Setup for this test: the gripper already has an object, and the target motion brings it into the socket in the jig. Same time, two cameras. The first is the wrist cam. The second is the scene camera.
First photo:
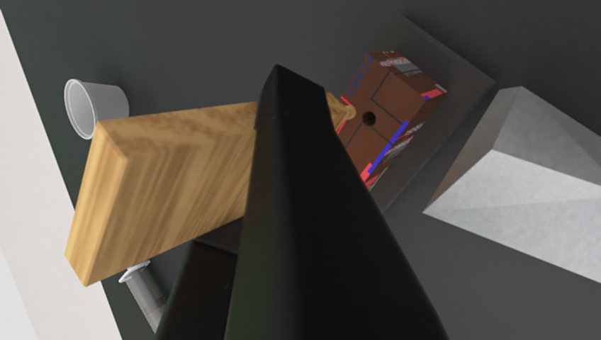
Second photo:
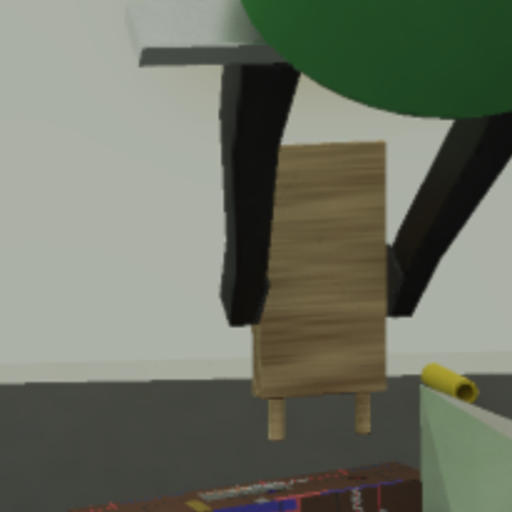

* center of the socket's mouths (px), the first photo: (350, 145)
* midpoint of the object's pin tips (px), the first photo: (330, 140)
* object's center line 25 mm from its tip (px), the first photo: (282, 155)
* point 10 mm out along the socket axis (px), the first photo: (335, 152)
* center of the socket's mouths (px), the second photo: (316, 484)
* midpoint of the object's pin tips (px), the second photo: (320, 437)
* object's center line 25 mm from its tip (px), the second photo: (319, 343)
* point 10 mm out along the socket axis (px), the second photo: (313, 447)
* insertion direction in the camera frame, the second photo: [0.10, 0.97, 0.22]
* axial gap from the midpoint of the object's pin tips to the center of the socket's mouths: 11.8 mm
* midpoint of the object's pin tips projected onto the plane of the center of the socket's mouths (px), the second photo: (322, 480)
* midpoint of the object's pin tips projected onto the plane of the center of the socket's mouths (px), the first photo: (348, 133)
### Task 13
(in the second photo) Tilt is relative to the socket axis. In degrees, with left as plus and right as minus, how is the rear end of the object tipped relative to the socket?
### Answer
-3°
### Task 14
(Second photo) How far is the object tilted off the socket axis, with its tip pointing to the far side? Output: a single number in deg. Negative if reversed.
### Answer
-2
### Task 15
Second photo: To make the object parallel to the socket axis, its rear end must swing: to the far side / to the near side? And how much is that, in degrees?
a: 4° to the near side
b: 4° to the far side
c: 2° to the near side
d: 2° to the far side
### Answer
c
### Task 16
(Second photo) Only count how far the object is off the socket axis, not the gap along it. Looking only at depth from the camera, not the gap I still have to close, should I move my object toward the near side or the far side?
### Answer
Toward the near side.
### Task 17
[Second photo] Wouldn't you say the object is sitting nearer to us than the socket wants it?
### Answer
No
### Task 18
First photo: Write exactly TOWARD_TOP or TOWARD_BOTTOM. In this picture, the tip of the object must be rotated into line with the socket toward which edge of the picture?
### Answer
TOWARD_TOP
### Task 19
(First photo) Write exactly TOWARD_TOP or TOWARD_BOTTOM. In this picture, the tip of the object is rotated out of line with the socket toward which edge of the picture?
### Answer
TOWARD_BOTTOM
